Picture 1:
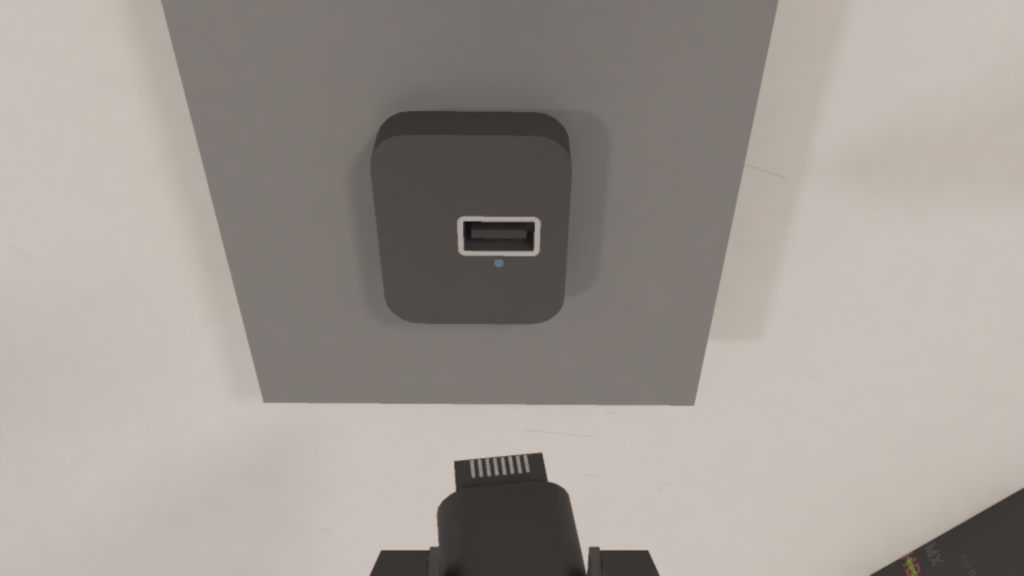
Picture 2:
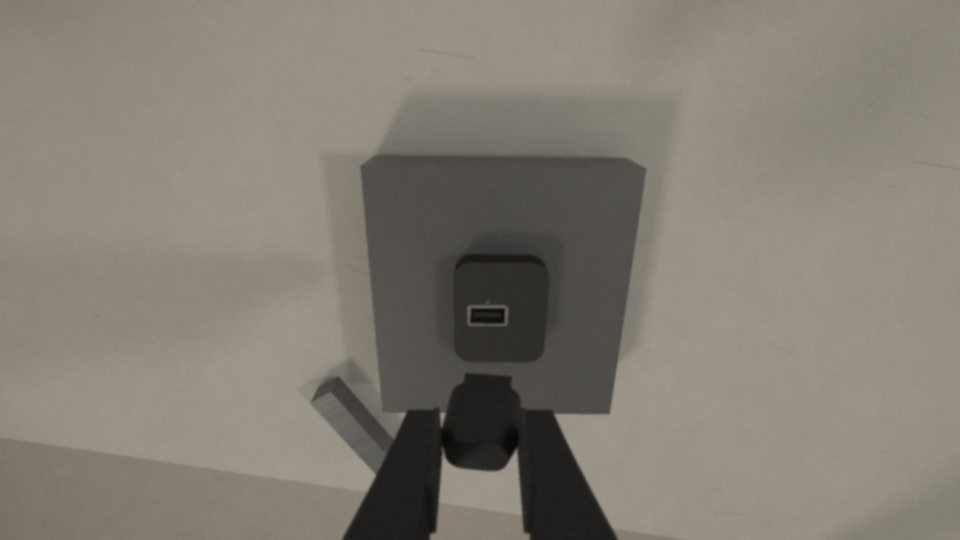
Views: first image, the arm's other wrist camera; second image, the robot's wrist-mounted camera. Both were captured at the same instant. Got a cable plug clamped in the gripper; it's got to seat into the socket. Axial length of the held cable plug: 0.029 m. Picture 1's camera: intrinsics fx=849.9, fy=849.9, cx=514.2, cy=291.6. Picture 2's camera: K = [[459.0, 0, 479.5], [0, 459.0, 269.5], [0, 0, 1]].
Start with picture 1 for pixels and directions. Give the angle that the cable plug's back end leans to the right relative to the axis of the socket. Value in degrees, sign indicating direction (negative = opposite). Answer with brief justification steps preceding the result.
Tip at (498, 470)
10 mm back along its center line: (505, 521)
If it were straight, that would be at (497, 522)
The difference has a component of 8.2 px to the right
At about 6.62 px/mm, that's 8.2 / 6.62 = 1.2 mm
Its back end leans asin(1.2 / 10) = 7° that way, so its tip points to the left
Answer: 7

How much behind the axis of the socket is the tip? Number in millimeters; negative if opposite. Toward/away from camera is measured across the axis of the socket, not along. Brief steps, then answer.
Picture 1: tip at (498, 470), socket at (498, 236)
Picture 2: tip at (488, 383), socket at (487, 315)
Let g be the gap along the axis, d the offset away from picture 1's camera, and s the offset to the right in picture 1
s ≈ 0.8 mm
In picture 1 it looks 37.4 mm out along the axis: 0.58 g + 0.81 d = 37.4
In picture 2 it looks 20.4 mm out along the axis: 0.48 g - 0.88 d - 0.06 s = 20.4
Solving: g = 55.0 mm, d = 6.8 mm
Answer: 6.8

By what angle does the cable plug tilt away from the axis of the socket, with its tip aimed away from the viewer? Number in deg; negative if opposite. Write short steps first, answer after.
If it were straight, the cable plug would be seen about 51° from end-on
It's seen about 49° from end-on
Its back end leans 51 - 49 = 2° toward the viewer, so its tip points away from the viewer
Answer: 2
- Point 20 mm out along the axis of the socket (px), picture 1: (497, 298)
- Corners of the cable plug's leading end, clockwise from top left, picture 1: (453, 459), (542, 451), (541, 480), (455, 488)
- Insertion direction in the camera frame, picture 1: [0.00, -0.63, 0.77]
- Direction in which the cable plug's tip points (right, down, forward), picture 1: [-0.12, -0.60, 0.79]
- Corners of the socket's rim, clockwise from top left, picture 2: (470, 307), (505, 307), (504, 323), (470, 323)
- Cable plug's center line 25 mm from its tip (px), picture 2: (477, 445)
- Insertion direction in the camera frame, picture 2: [0.00, -0.39, 0.92]
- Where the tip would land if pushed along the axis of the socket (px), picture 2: (486, 301)
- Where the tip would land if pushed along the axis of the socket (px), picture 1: (502, 262)

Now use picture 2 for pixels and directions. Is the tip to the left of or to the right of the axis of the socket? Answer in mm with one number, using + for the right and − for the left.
-0.4

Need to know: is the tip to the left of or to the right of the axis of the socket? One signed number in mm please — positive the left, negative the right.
0.4
